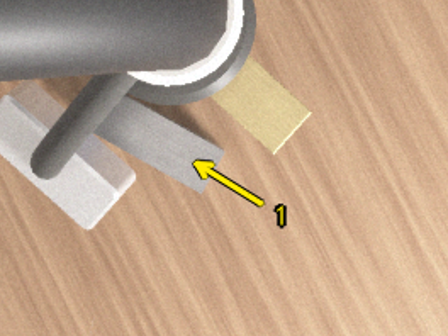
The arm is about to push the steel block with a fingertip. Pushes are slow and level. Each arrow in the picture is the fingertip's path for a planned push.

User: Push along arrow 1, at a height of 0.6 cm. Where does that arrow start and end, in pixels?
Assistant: From (261, 203) to (196, 163)

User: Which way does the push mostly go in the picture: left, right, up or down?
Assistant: left

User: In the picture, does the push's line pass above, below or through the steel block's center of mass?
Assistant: Through it

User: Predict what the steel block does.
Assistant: It slides along with almost no turn.
